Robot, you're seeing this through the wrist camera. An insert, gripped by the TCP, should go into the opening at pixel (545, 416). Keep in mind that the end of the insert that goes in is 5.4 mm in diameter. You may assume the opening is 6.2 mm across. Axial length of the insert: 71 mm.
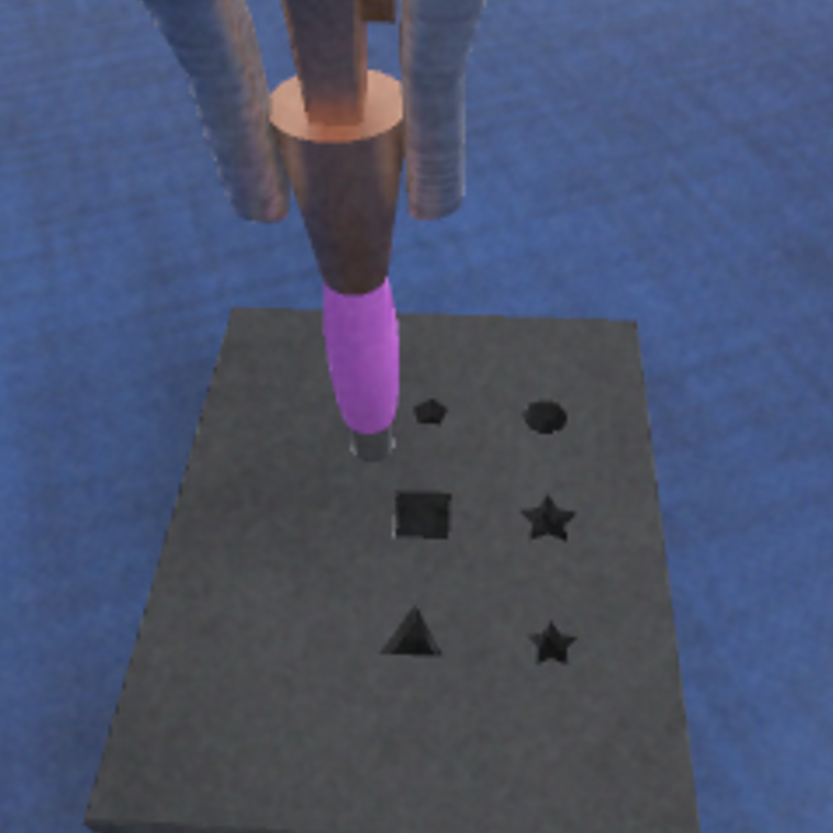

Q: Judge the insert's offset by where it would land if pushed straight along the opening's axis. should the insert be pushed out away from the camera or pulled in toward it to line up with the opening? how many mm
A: pushed out away from the camera, 12.0 mm
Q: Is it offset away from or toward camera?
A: Toward
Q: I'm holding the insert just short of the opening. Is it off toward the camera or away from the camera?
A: It's off toward the camera.
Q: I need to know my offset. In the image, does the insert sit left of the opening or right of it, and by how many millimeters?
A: Left of it, 23.4 mm
